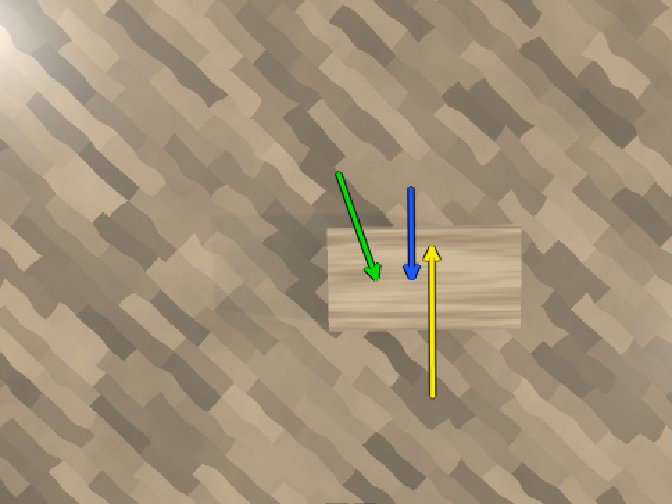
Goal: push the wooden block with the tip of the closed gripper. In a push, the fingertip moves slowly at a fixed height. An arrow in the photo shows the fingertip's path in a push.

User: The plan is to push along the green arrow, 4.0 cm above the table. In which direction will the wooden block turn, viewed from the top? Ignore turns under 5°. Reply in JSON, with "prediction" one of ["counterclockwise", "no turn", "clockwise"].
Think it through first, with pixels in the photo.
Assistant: The push goes from [338, 173] to [375, 277].
In the photo, it goes mostly down.
The center of mass is at [416, 279]. Projected to the push's height, it's at [420, 278].
The push's line passes left of the center of mass.
Pushing down, left of the center of mass, turns it counterclockwise.
Answer: {"prediction": "counterclockwise"}
